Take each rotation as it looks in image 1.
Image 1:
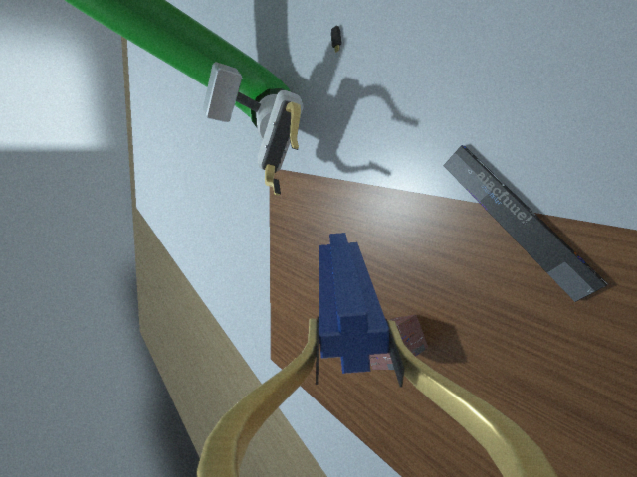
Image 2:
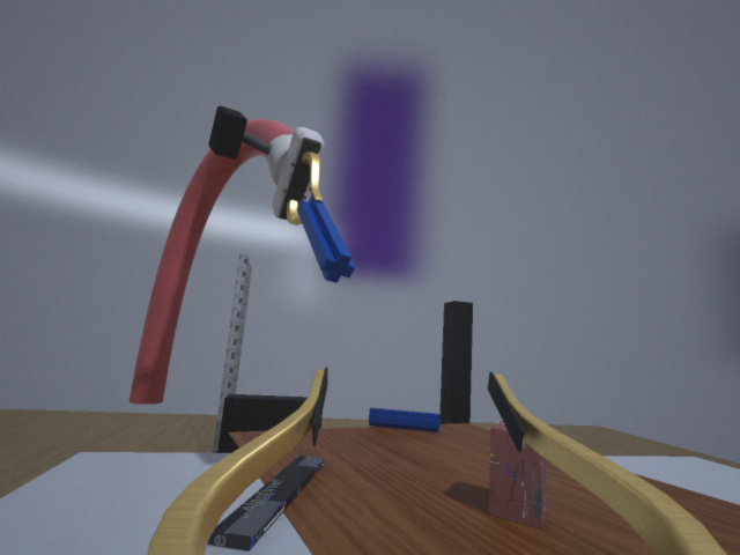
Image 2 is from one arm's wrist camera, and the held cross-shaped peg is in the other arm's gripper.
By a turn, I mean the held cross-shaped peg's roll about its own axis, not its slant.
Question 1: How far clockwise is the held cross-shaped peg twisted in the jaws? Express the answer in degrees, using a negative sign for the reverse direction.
-7
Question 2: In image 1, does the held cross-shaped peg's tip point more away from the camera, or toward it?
away
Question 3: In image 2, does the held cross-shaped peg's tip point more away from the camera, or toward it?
toward
